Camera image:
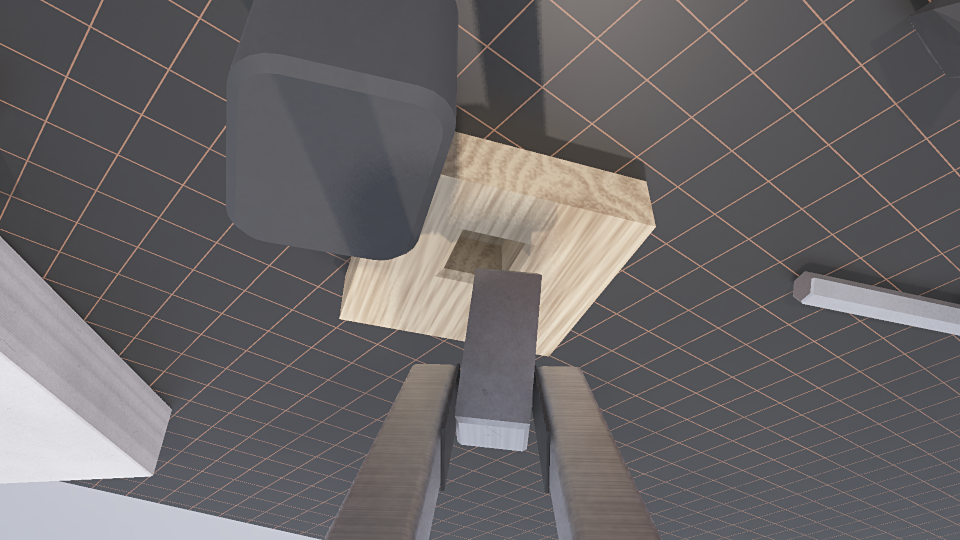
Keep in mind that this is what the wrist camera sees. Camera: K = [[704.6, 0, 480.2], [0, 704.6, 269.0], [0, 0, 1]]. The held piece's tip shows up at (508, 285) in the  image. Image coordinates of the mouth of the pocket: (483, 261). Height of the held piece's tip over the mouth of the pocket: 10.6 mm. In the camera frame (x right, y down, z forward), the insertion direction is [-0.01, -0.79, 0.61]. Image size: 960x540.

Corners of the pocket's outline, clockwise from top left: (463, 234), (526, 248), (502, 285), (443, 273)
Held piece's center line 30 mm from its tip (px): (494, 408)
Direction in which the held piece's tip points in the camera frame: [0.12, -0.84, 0.54]
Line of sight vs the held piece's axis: 59 deg
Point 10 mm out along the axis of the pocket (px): (484, 294)
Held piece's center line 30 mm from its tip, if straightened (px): (512, 404)
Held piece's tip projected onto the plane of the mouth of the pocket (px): (507, 250)
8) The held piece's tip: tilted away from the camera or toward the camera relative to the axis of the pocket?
Toward
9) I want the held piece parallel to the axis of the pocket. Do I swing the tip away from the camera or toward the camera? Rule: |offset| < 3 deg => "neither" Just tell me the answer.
Away
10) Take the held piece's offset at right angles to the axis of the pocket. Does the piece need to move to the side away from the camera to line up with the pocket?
Yes
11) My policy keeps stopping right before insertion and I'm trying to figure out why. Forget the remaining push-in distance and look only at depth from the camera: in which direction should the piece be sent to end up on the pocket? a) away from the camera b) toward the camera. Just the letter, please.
a
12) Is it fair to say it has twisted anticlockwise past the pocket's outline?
Yes
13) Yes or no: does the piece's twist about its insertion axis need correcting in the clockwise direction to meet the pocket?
Yes
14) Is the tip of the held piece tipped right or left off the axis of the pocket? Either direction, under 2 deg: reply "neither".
Right
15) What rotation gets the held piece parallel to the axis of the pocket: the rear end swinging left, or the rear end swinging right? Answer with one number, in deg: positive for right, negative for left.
7
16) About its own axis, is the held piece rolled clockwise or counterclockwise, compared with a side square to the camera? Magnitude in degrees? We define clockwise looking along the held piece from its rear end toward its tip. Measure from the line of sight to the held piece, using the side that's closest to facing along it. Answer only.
Counterclockwise, 2 deg
